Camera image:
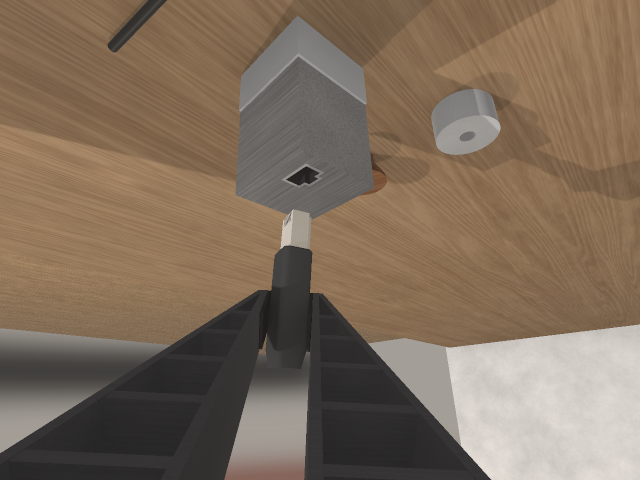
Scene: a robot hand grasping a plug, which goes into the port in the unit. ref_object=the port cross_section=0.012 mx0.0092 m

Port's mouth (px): (302, 176)
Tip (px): (296, 216)
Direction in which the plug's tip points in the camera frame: [0.05, -0.93, 0.37]
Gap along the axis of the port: 11.5 mm
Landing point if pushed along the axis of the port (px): (295, 190)

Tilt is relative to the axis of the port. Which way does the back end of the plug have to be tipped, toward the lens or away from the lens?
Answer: Toward the lens

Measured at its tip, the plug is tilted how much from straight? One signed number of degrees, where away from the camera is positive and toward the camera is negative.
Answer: -2°

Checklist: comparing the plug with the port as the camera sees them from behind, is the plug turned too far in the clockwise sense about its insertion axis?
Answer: No

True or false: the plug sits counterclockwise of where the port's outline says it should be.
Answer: True.

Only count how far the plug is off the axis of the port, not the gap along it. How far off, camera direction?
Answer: 10.7 mm too far from the camera.

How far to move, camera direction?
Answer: 10.7 mm toward the camera.

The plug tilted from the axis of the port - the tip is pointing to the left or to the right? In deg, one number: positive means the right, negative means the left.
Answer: 5

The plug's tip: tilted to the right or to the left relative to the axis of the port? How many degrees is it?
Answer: Right, 5°
